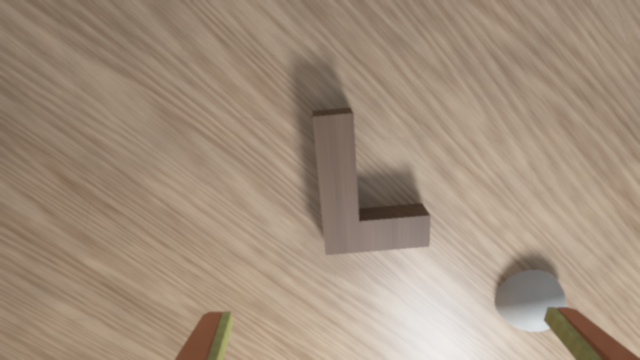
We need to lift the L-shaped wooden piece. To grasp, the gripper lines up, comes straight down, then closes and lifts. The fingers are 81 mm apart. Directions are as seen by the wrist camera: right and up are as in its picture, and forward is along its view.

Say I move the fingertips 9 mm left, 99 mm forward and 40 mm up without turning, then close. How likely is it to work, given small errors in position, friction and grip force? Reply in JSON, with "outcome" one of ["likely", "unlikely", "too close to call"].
{"outcome": "unlikely"}
